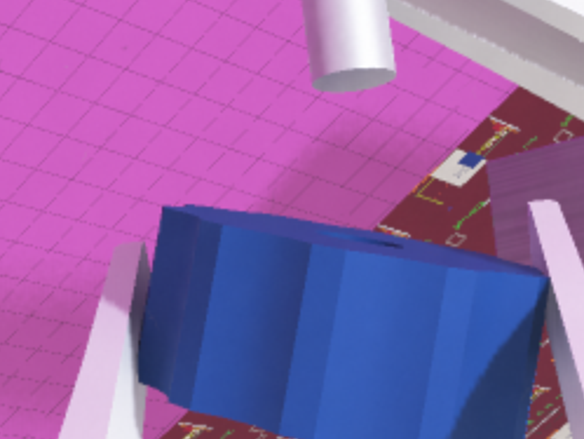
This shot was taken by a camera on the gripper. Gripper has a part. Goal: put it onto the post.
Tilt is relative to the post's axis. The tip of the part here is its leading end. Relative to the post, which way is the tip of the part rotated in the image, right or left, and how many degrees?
Right, 17 degrees
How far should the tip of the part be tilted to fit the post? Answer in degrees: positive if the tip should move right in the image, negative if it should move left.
-17°
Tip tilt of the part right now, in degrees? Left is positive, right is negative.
-17°
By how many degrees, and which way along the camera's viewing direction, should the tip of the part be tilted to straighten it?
13° away from the camera
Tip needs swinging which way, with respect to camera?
Away from the camera.
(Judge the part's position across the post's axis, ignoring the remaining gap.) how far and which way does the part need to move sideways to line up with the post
1.3 mm right
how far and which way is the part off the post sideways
1.3 mm left
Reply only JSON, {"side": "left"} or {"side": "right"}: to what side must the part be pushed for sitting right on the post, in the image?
{"side": "right"}
